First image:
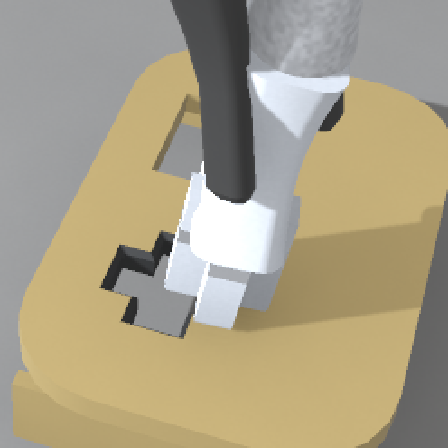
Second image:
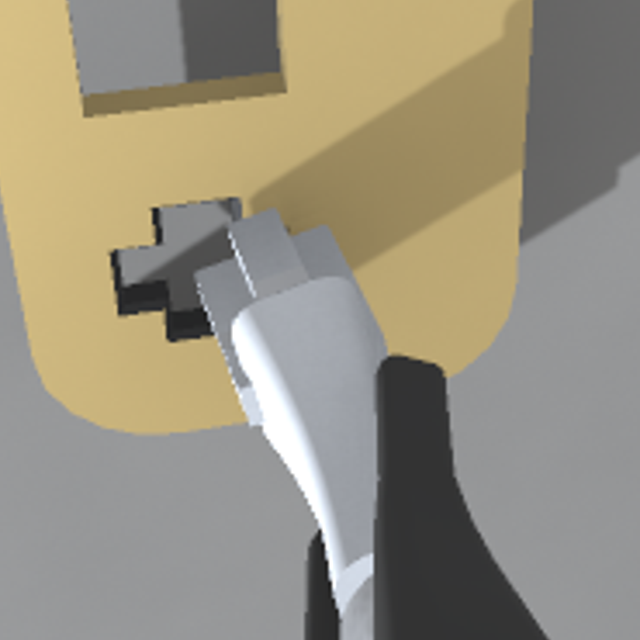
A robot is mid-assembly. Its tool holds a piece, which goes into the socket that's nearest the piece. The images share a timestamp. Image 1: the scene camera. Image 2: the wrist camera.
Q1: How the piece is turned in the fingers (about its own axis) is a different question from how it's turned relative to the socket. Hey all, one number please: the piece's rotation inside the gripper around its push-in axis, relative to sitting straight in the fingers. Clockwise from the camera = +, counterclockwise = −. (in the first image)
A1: -30°
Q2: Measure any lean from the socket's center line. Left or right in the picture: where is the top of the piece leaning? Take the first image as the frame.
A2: Right
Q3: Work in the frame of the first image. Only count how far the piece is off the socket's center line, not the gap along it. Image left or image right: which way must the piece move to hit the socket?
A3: Image left
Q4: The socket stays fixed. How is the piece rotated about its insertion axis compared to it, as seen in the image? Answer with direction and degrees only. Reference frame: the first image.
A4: counterclockwise 10 degrees
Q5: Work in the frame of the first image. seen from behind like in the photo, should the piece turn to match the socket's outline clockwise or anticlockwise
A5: clockwise
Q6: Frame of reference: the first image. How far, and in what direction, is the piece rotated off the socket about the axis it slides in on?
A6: 10 degrees counterclockwise
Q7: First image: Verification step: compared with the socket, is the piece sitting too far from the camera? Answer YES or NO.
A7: NO
